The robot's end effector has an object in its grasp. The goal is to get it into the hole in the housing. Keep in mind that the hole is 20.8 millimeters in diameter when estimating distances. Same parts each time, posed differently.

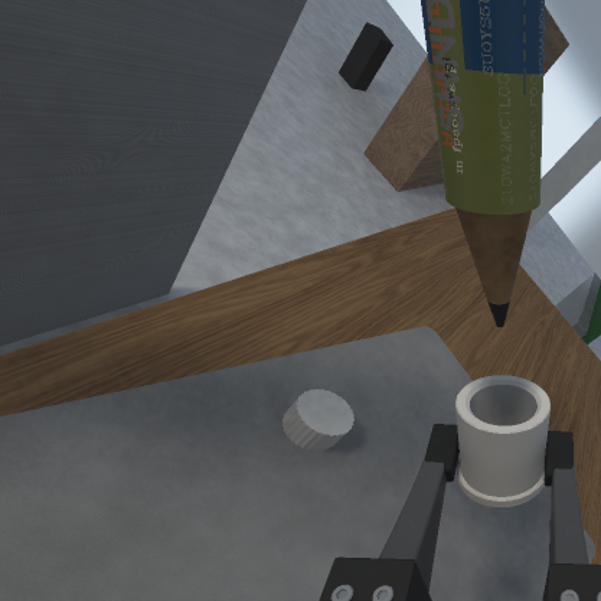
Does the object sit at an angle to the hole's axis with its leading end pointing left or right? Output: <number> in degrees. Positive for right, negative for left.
3
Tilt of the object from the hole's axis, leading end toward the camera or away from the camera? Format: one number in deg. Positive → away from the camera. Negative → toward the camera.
3

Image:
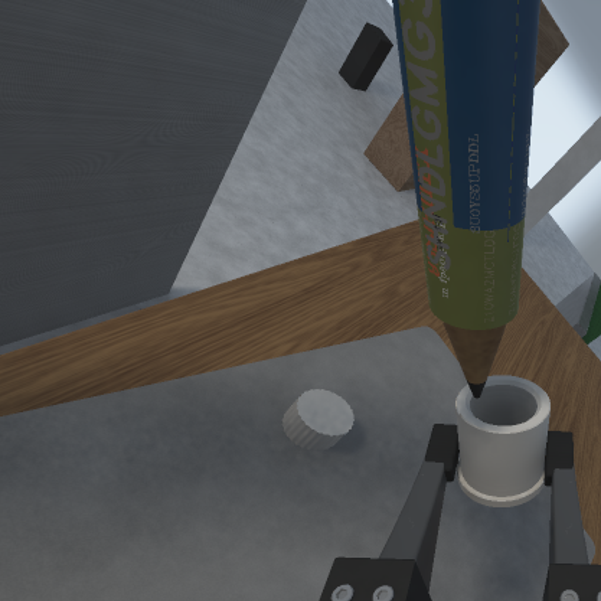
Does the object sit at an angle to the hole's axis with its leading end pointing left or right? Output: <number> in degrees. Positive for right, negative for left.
-1
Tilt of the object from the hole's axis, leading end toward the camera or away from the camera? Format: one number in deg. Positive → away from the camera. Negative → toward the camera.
8

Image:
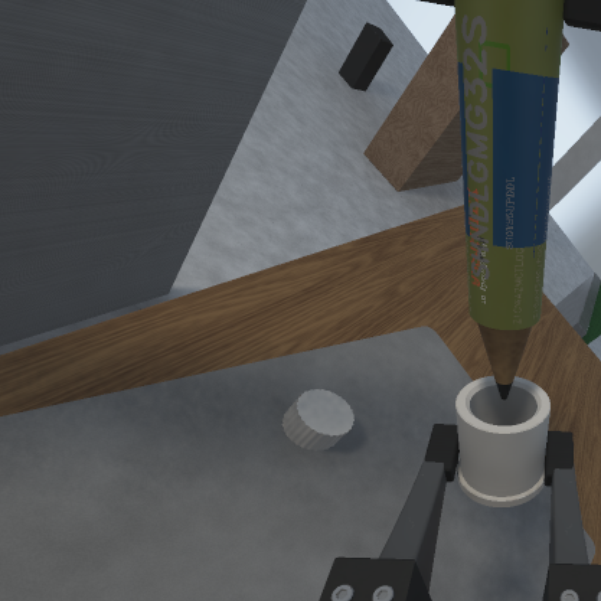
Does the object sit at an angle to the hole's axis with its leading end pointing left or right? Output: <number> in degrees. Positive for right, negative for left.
0
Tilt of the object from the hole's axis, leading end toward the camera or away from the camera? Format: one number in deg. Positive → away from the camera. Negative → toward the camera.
0

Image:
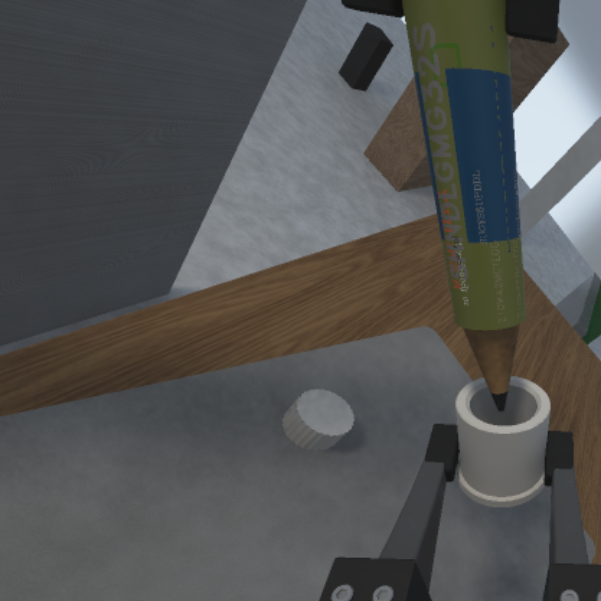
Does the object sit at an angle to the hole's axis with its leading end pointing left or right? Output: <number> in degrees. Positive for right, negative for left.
6
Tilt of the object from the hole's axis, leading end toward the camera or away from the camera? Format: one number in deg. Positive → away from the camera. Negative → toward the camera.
-9

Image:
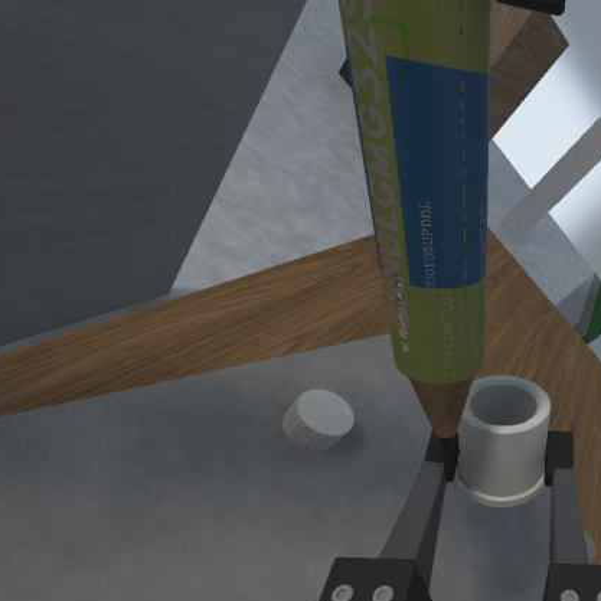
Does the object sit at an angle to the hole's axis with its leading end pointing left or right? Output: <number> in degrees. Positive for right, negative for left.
-2
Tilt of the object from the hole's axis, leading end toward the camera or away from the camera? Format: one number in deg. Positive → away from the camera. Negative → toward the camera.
1
